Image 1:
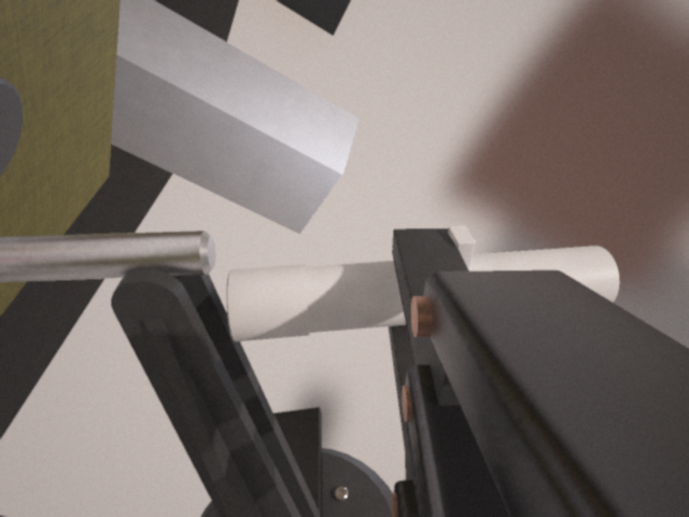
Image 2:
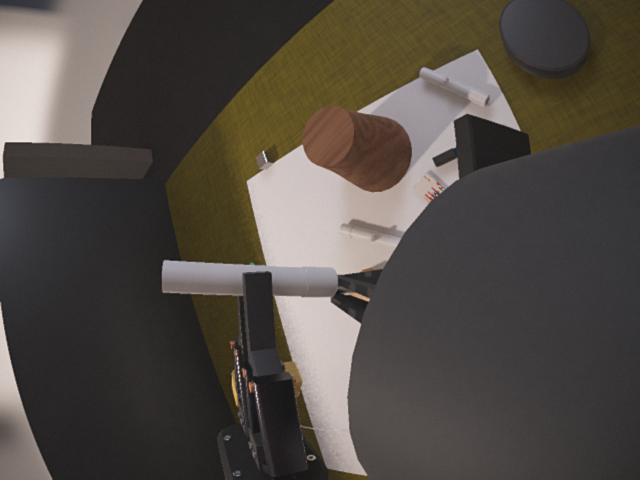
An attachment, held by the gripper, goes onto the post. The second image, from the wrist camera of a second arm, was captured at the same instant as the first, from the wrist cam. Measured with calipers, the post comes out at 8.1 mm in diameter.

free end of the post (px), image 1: (212, 252)
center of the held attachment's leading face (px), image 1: (233, 305)
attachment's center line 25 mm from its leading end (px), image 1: (348, 296)
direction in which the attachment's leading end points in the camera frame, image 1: [-0.99, 0.07, -0.09]
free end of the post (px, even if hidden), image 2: (319, 288)
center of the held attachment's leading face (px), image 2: (331, 282)
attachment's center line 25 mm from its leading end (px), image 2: (284, 281)
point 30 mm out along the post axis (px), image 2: (267, 290)
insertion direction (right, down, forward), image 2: [0.92, 0.01, 0.39]
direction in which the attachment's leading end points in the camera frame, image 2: [0.92, 0.06, 0.38]
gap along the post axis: 0.6 mm
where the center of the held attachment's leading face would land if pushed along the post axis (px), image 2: (332, 282)
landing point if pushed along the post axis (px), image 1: (230, 305)
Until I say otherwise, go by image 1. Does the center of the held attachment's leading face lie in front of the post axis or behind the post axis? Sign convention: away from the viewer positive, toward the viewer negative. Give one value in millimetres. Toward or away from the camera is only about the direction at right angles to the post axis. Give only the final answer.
14.6
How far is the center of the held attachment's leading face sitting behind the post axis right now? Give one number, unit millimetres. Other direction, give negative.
14.6
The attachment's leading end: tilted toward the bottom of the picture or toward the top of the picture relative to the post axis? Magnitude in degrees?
2 degrees down
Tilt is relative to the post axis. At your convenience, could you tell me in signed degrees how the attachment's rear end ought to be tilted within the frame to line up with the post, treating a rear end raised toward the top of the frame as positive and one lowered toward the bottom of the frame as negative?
-2°
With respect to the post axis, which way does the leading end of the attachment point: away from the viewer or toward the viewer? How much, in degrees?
2 degrees toward
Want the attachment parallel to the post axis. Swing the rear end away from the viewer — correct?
no
